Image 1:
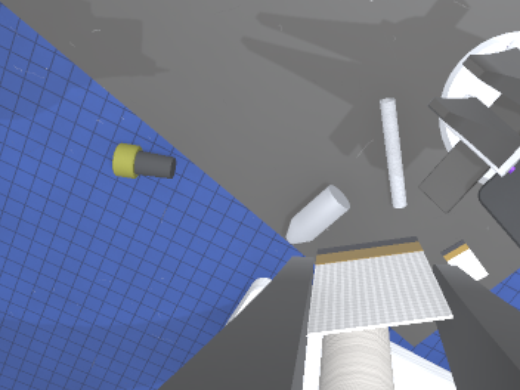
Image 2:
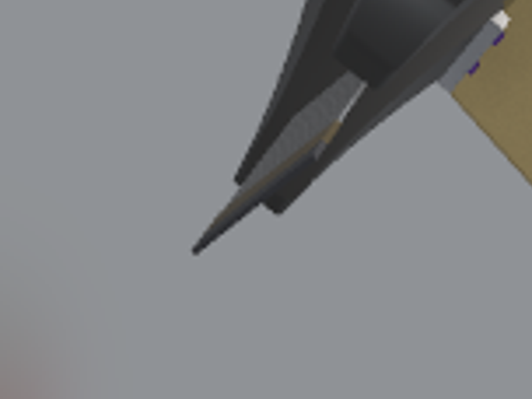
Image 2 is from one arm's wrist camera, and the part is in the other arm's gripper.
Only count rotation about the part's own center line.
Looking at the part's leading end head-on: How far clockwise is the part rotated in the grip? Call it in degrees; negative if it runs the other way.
11

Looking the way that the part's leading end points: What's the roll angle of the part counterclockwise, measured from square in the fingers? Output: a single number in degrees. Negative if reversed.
11
